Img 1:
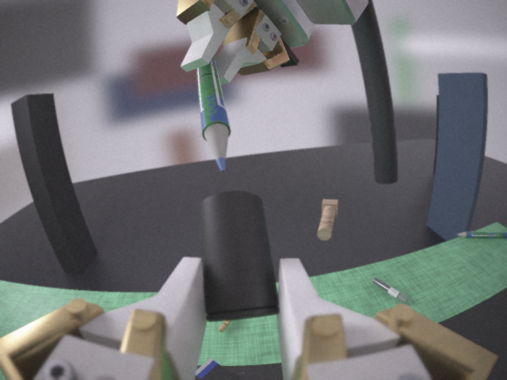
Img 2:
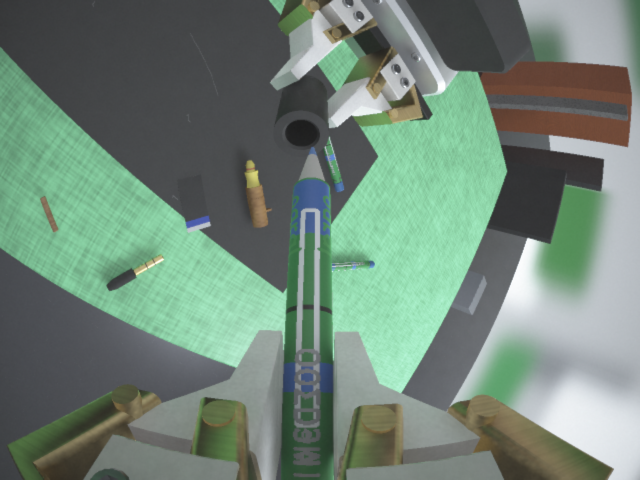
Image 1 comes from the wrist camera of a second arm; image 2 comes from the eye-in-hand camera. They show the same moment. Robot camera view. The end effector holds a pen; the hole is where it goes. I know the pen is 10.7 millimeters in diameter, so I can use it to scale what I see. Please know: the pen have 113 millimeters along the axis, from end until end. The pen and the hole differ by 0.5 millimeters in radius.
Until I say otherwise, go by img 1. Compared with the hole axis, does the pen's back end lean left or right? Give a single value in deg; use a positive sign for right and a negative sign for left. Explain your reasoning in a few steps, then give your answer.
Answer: Leading end at [222, 171]
50 mm back along its center line: [209, 89]
If it were straight, that would be at [217, 82]
The difference has a component of 8.2 px left
At about 2.17 px/mm, that's 8.2 / 2.17 = 3.8 mm
Its back end leans asin(3.8 / 50) = 4° that way, so its leading end points right
Answer: -4

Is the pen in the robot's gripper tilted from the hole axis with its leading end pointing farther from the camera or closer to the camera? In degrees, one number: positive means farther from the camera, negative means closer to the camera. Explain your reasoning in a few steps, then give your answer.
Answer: Leading end at [222, 171]
50 mm back along its center line: [209, 89]
If it were straight, that would be at [217, 82]
The difference has a component of 5.8 px farther from the camera
At about 1.73 px/mm, that's 5.8 / 1.73 = 3.4 mm
Its back end leans asin(3.4 / 50) = 4° that way, so its leading end points closer to the camera
Answer: -4

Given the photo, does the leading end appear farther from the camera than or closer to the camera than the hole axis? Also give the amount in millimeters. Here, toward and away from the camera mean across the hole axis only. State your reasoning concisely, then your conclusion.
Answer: Img 1: leading end at [222, 171], hole at [231, 207]
Img 2: leading end at [312, 148], hole at [301, 134]
Let g be the gap along the axis, d the offset away from img 1's camera, and s the offset to the right in img 1
s ≈ -1.5 mm
In img 1 it looks 11.8 mm out along the axis: 0.89 g - 0.45 d - 0.01 s = 11.8
In img 2 it looks 4.1 mm out along the axis: 0.54 g + 0.61 d - 0.58 s = 4.1
Solving: g = 11.0 mm, d = -4.4 mm
Answer: Closer, 4.4 mm

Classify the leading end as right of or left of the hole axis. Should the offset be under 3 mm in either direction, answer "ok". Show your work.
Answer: Leading end at [222, 171], hole at [231, 207]
Gap along the axis ≈ 11.0 mm
Pushed straight in, it lands at [225, 201]
Its miss has a component of 5.0 px left
Scale that way ≈ 3.25 px/mm
Offset = 5.0 / 3.25 = 1.5 mm
Answer: ok
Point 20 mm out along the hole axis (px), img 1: [226, 157]
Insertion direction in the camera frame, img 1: [0.13, 0.86, -0.50]
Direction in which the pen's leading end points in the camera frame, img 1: [0.21, 0.81, -0.55]
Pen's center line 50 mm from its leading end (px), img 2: [309, 291]
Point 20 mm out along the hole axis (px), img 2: [298, 169]
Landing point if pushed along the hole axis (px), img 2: [313, 130]
